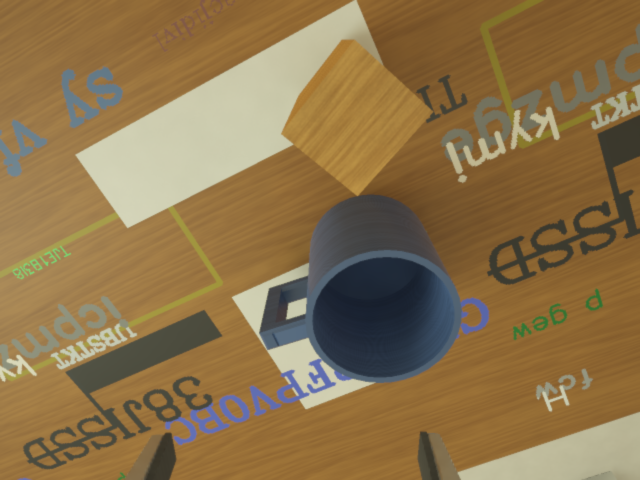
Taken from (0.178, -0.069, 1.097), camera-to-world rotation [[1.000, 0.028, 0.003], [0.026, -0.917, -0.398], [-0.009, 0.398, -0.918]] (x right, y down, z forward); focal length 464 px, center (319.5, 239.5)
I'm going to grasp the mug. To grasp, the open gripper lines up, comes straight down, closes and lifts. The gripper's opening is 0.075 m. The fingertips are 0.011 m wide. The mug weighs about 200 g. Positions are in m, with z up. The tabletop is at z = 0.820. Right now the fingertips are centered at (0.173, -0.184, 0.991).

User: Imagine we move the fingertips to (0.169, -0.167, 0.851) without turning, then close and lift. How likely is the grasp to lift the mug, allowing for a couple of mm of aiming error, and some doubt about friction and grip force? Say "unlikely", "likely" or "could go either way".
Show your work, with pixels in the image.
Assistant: Open fingertips: (237, 226) and (369, 225)
Their height above the table: 0.031 m
Way in: a finger hits the mug at (382, 255).
Answer: unlikely
